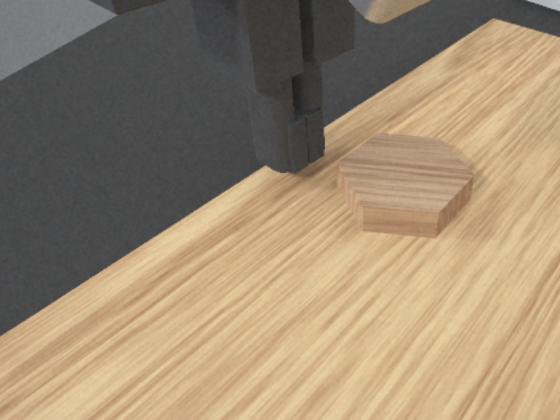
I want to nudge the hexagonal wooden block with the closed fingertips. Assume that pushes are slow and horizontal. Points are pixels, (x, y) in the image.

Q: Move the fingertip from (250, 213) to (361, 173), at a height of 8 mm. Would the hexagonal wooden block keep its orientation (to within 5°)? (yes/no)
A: no

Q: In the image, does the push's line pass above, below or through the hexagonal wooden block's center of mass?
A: Above it

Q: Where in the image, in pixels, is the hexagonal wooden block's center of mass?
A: (404, 181)

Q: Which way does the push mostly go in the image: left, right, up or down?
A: right
